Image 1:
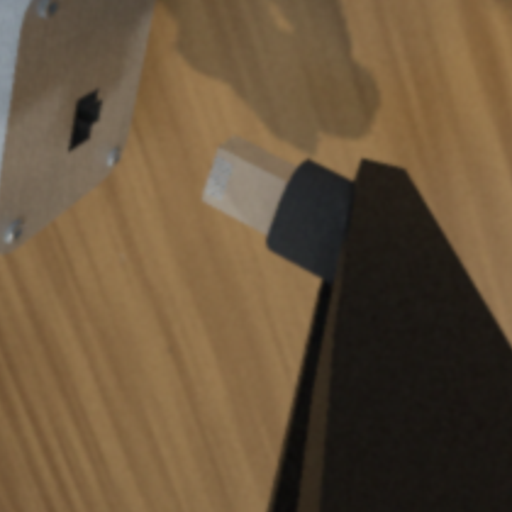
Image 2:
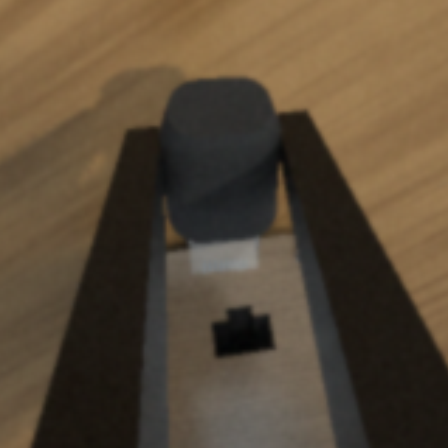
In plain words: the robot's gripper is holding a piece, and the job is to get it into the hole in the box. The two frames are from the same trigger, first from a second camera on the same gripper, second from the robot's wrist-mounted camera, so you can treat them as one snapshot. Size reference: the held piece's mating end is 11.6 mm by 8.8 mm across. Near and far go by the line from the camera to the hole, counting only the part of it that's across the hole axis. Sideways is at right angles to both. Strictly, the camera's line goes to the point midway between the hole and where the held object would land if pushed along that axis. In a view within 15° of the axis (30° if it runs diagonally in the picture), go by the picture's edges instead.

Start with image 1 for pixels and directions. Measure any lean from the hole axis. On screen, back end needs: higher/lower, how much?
Higher, 5°
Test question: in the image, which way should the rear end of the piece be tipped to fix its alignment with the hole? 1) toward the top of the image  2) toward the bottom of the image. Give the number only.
1
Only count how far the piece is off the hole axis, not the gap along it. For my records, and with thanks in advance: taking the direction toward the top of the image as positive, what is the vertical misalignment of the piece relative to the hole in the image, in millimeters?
+1.7 mm
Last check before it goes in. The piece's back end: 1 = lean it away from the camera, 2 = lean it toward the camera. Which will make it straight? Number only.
1
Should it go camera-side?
No.
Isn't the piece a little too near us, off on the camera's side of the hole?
Yes
